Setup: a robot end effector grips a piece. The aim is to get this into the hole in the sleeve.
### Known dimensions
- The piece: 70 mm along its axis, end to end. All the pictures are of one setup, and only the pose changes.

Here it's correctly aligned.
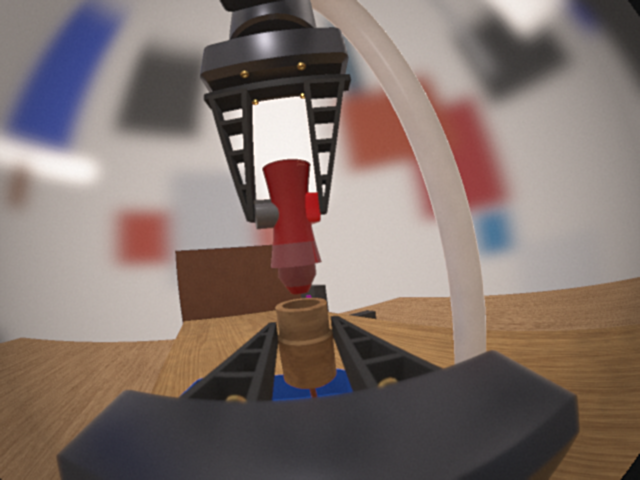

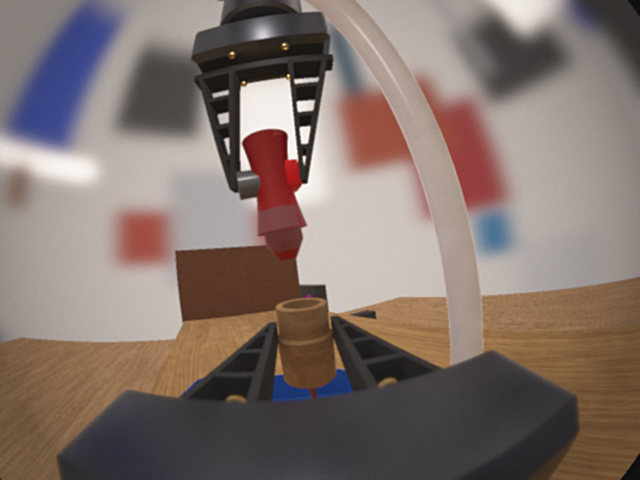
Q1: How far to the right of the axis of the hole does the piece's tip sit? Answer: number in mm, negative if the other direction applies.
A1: -4

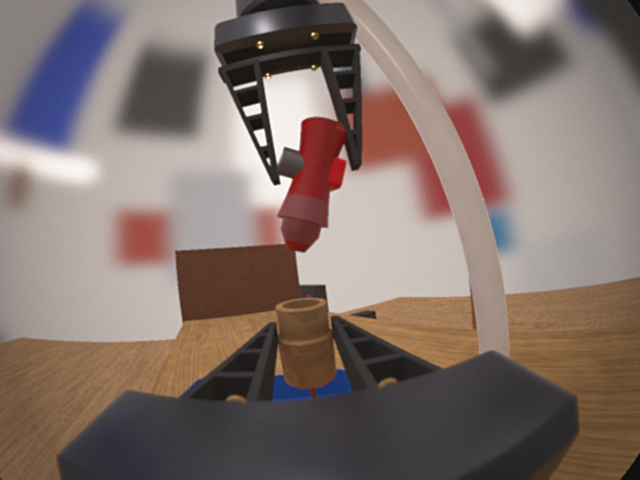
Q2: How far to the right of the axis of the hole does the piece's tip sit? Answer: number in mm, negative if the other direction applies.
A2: 0

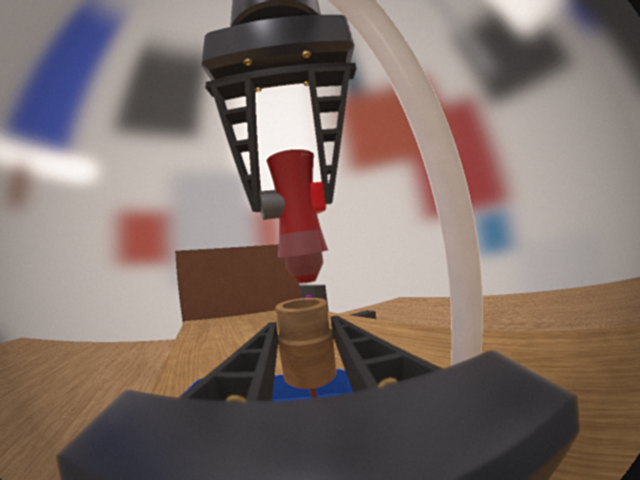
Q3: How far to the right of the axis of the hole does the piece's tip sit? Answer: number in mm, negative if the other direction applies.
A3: 5

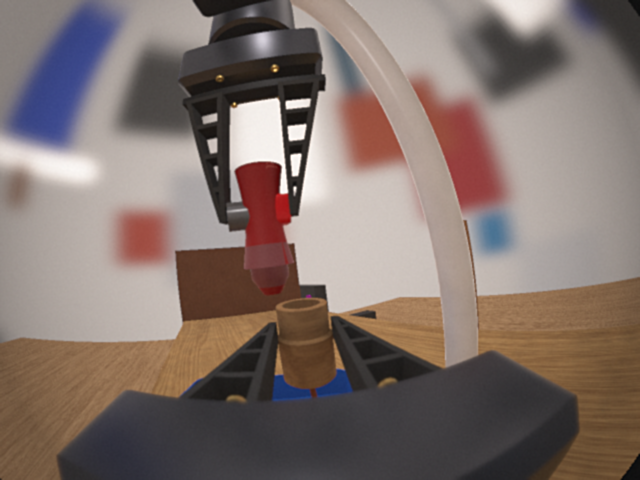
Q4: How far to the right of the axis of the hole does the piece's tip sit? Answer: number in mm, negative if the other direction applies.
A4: -15

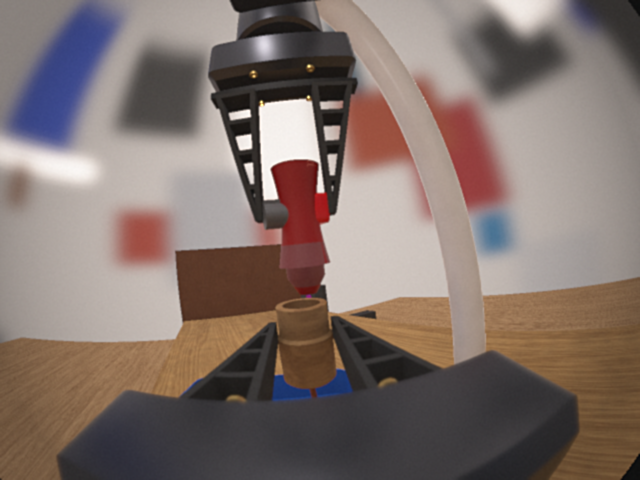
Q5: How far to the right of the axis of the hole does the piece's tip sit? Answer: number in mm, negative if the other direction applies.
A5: 5

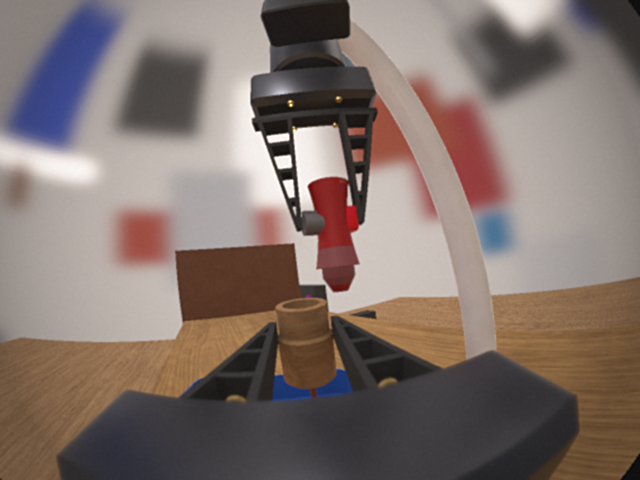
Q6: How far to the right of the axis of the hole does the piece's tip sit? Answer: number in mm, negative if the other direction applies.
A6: 24

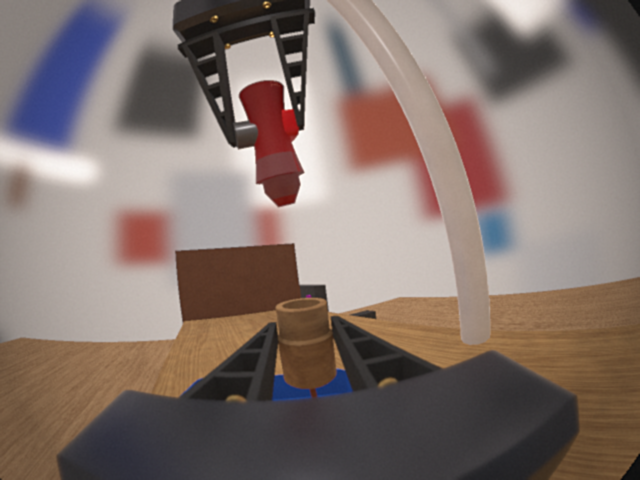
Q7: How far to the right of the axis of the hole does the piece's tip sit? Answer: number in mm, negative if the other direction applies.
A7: -2
